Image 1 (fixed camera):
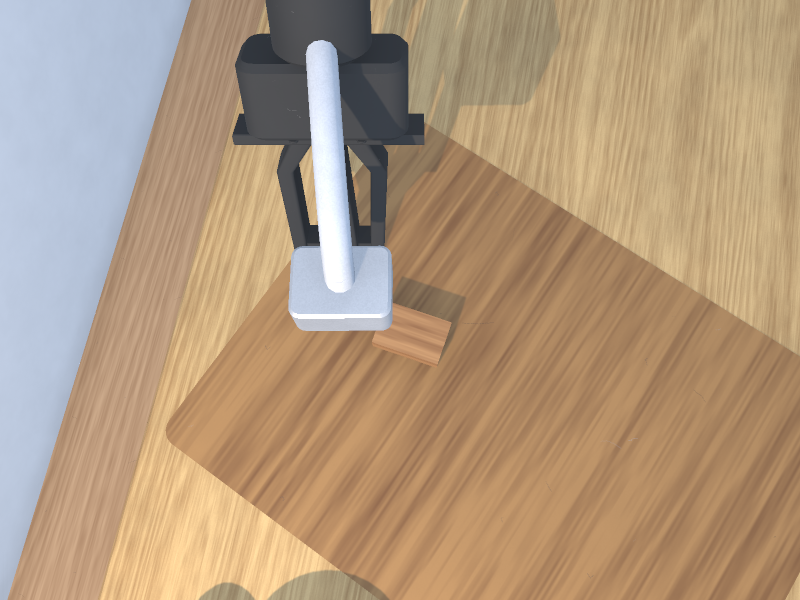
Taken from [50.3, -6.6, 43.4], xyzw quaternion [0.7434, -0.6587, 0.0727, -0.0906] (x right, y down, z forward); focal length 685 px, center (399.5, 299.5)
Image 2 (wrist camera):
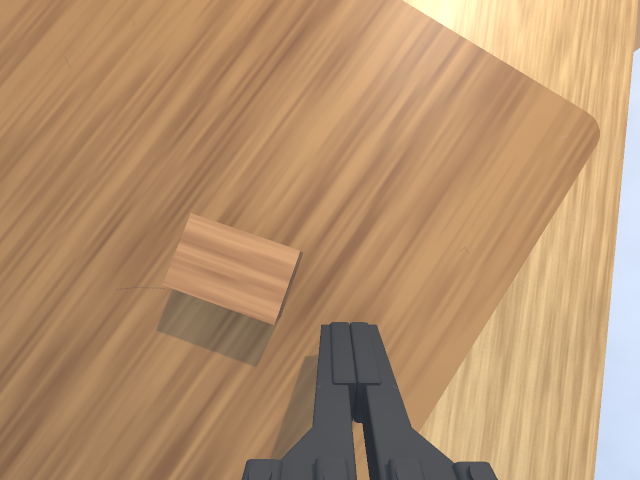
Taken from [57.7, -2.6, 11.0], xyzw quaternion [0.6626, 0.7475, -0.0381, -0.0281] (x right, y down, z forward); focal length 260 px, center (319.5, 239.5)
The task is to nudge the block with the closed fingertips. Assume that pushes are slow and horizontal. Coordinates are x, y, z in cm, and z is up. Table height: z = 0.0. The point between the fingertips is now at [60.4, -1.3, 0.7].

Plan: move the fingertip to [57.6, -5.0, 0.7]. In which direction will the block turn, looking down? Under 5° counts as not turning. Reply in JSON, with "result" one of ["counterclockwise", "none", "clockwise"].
{"result": "counterclockwise"}
